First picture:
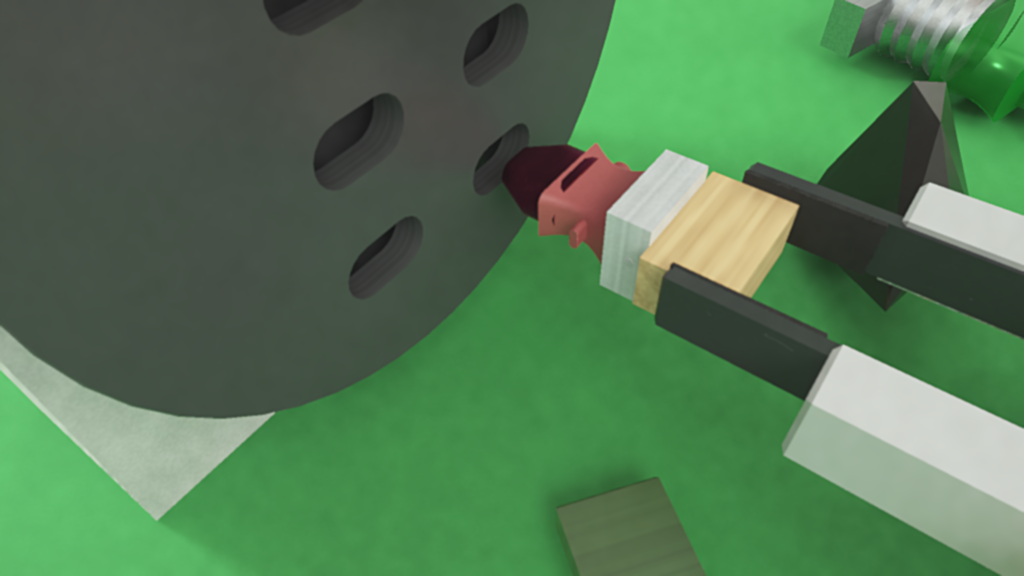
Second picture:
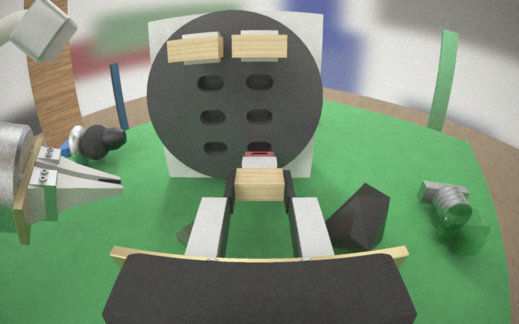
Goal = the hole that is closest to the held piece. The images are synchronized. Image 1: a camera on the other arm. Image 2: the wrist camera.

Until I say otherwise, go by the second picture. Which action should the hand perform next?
It's lined up and straight, so guide it straight in.

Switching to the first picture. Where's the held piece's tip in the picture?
(516, 165)

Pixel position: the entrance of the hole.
(502, 159)

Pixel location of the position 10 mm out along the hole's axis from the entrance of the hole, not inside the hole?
(537, 175)

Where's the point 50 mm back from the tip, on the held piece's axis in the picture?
(720, 256)

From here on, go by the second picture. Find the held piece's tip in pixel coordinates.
(259, 150)

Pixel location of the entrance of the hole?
(259, 148)

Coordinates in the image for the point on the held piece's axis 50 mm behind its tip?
(259, 185)

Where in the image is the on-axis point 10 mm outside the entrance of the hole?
(259, 153)

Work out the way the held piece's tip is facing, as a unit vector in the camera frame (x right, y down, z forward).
[0.00, -0.49, 0.87]

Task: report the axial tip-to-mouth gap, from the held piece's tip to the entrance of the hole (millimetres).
4.1 mm

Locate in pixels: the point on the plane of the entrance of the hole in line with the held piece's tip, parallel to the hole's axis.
(259, 148)

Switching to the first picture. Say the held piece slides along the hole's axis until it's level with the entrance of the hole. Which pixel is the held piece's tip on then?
(502, 159)
